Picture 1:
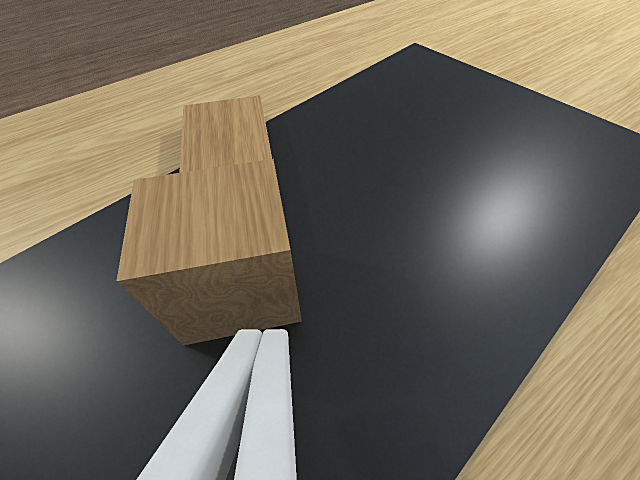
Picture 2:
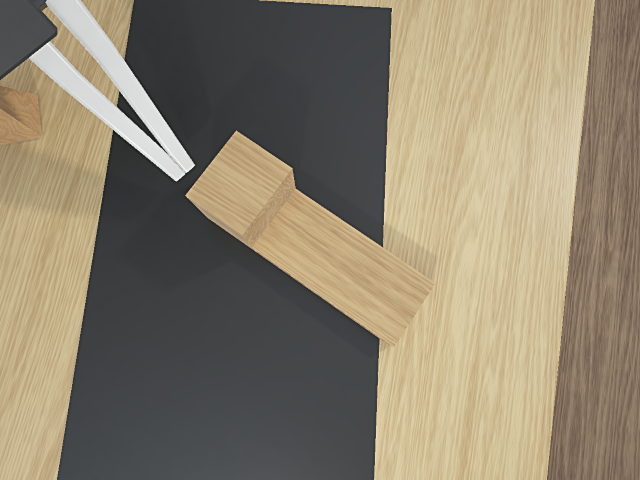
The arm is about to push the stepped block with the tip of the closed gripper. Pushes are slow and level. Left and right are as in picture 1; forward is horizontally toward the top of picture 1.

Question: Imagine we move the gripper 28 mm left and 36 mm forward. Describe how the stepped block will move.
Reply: It slides, and turns clockwise by about 10° (seen from above).
